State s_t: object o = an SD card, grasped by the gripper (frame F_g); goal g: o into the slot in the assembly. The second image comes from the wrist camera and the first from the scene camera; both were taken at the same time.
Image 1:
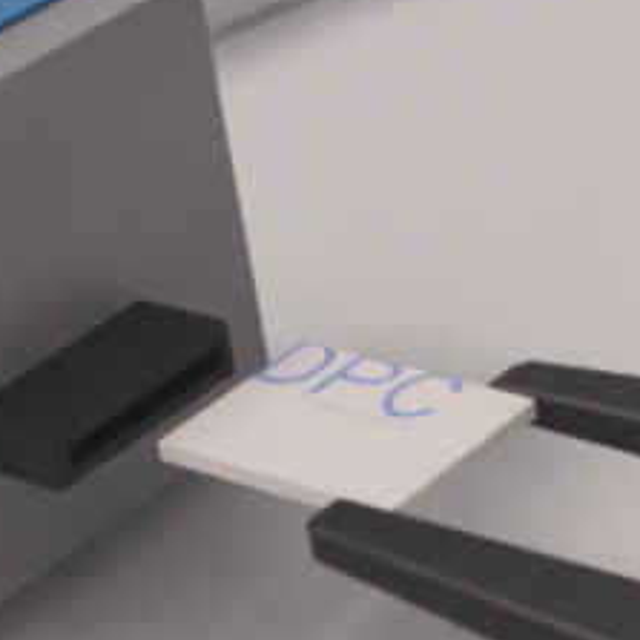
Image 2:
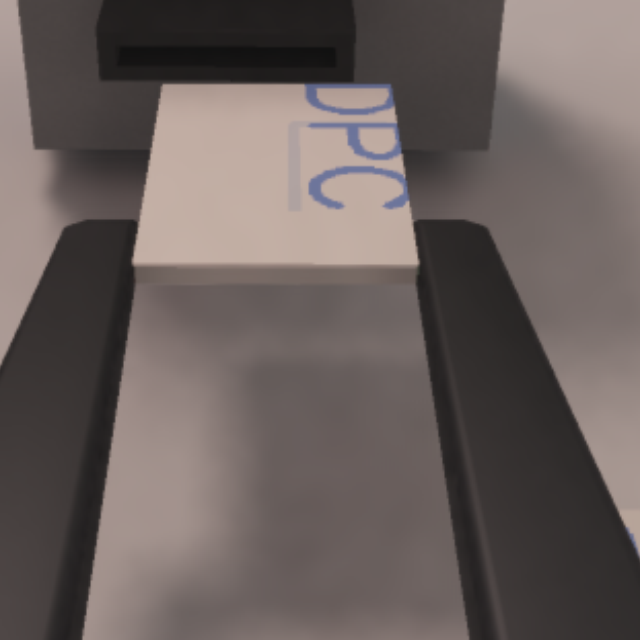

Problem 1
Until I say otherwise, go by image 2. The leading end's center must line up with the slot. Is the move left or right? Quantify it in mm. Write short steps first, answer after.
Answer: Leading end at [276, 91], slot at [226, 56]
Gap along the axis ≈ 7.5 mm
Pushed straight in, it lands at [276, 59]
Its miss has a component of 50.5 px right
Scale that way ≈ 9.04 px/mm
Offset = 50.5 / 9.04 = 5.6 mm
So: Left, 5.6 mm
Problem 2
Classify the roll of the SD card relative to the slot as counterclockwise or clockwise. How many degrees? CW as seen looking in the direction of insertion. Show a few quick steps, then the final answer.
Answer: Across its leading end, its midline runs from [163, 91] to [390, 91]
Matched to the slot, that would run from [163, 91] to [390, 92]
So it's rolled about 0°
So: 0 degrees
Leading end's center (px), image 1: [232, 398]
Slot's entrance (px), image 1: [147, 405]
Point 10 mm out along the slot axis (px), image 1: [215, 425]
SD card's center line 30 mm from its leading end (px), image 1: [450, 459]
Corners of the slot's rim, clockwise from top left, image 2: [114, 46], [337, 46], [336, 67], [116, 66]
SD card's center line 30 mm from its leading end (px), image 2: [275, 261]
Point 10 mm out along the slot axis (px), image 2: [222, 101]
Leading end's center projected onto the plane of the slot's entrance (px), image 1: [182, 384]
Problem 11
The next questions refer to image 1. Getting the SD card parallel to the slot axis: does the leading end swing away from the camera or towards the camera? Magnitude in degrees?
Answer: 0 degrees
